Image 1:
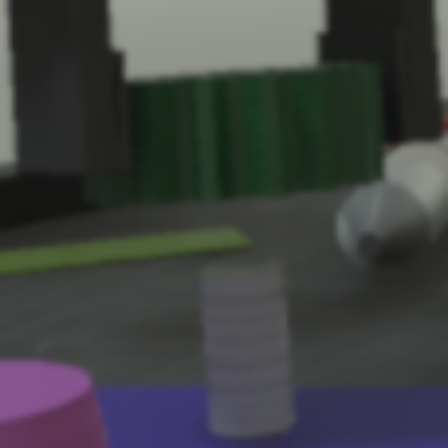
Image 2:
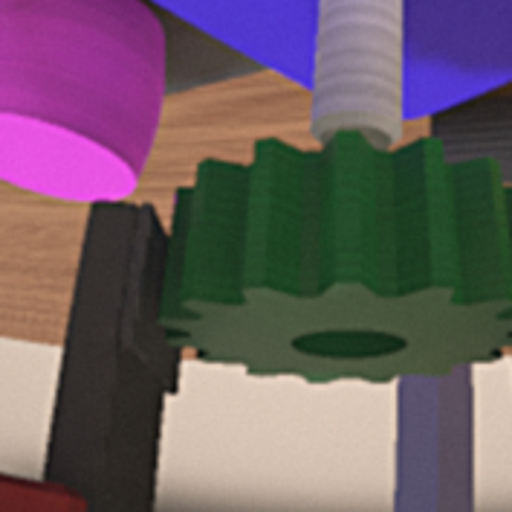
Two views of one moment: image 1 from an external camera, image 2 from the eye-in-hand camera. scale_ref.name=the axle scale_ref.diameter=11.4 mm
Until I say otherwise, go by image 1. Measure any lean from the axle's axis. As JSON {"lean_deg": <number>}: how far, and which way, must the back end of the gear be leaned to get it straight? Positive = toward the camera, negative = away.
{"lean_deg": 5}
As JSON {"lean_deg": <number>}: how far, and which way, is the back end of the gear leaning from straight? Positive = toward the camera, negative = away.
{"lean_deg": -5}
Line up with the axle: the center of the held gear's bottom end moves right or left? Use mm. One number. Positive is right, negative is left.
0.0
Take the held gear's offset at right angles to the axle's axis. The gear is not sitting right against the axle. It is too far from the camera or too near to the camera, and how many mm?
Too near to the camera, by 1.0 mm.
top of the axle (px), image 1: [241, 261]
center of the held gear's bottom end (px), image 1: [236, 189]
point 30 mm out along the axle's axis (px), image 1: [225, 41]
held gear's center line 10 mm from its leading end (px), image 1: [231, 115]
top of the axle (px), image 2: [355, 140]
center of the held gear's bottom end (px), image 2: [348, 218]
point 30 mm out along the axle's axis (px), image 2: [344, 383]
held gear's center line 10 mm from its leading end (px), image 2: [348, 296]
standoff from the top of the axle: 9.9 mm
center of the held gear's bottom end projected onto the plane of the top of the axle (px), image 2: [352, 144]
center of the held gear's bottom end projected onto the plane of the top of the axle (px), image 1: [241, 262]
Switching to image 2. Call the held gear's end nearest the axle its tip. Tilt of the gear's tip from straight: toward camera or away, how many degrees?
Away, 4°
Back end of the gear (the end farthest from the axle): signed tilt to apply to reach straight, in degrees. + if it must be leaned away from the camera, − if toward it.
4°
